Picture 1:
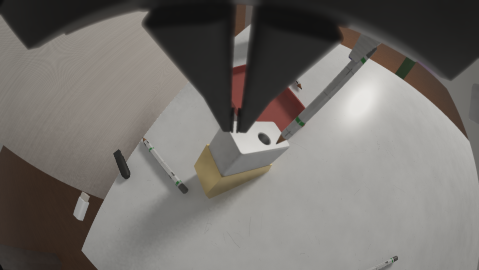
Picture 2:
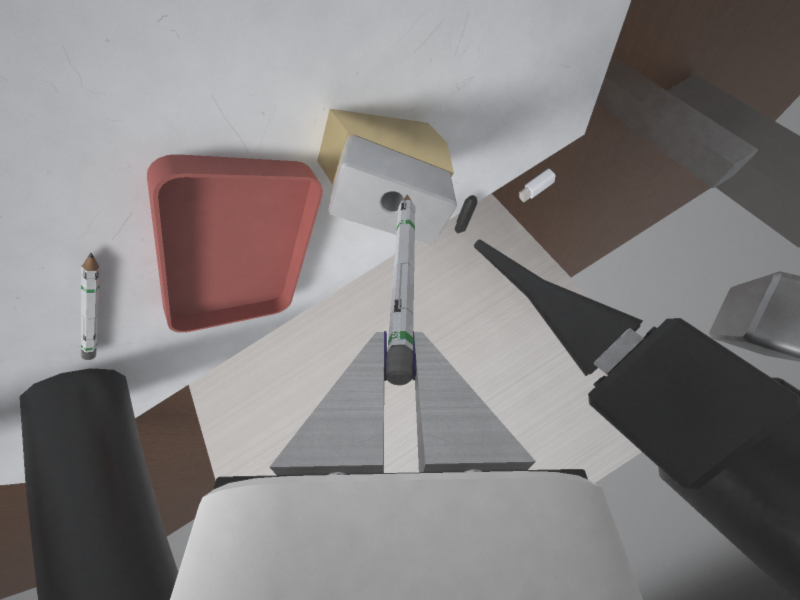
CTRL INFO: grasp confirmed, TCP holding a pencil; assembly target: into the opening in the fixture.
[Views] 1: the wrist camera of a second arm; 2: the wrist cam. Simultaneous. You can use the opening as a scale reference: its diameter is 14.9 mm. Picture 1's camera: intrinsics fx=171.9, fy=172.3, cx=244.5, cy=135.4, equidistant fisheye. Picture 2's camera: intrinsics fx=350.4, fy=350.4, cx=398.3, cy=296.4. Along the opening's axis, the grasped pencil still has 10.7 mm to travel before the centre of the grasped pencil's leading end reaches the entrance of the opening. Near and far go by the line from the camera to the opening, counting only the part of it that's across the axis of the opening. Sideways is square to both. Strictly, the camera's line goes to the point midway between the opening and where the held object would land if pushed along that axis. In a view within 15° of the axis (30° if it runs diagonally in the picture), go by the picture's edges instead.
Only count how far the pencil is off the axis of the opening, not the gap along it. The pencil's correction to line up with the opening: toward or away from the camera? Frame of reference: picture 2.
Away
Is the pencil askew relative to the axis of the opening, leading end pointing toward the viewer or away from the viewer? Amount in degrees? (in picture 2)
1° away
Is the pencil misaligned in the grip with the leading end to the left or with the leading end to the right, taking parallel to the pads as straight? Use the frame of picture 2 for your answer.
Right
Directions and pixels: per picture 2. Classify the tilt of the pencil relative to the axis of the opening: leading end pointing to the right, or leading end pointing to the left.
Right
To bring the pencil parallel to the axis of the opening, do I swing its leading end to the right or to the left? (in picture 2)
Left
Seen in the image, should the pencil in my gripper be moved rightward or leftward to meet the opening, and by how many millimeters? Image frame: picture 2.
Leftward, 9.1 mm
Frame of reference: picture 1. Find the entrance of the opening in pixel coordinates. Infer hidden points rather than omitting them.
(264, 138)
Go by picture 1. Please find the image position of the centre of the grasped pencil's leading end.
(276, 144)
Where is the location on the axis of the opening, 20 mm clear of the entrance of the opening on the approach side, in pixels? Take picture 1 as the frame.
(276, 125)
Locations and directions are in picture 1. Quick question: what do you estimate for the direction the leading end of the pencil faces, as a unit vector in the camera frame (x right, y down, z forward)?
[-0.55, 0.62, 0.56]
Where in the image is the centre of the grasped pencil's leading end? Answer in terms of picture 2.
(407, 195)
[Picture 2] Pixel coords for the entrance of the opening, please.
(392, 202)
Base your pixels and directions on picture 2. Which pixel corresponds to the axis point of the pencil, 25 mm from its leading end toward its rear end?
(406, 219)
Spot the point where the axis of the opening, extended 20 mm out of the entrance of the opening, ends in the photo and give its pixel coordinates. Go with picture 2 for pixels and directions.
(392, 221)
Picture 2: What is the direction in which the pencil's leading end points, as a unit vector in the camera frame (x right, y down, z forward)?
[0.04, -0.73, 0.68]
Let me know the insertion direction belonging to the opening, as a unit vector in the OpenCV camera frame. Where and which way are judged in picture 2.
[-0.01, -0.75, 0.66]
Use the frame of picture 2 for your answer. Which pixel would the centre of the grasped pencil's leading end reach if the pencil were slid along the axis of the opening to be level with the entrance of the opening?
(406, 185)
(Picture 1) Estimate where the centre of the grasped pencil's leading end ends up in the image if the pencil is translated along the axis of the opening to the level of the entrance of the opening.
(269, 150)
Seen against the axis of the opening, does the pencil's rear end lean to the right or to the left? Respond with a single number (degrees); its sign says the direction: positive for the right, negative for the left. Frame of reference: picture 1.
1
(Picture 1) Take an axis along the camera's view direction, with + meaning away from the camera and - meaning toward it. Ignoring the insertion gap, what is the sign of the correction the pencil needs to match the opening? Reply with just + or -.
+
